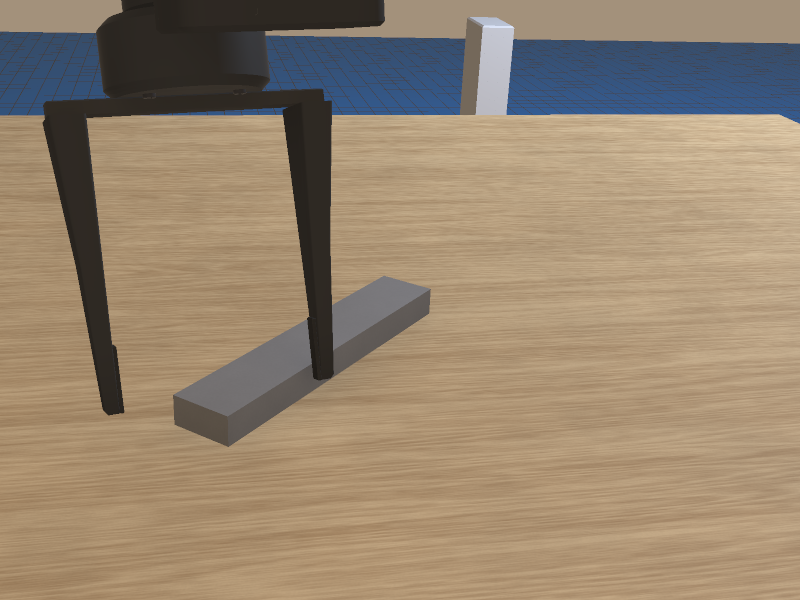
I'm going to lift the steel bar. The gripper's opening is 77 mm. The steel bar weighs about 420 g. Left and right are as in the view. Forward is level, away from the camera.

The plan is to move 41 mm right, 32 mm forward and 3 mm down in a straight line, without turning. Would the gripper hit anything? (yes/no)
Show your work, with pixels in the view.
Path of the gripper's tip: (223, 395) to (332, 368)
Height above the table: 9 mm to 6 mm
After 27 mm, a finger hits the steel bar at (189, 396).
Answer: yes
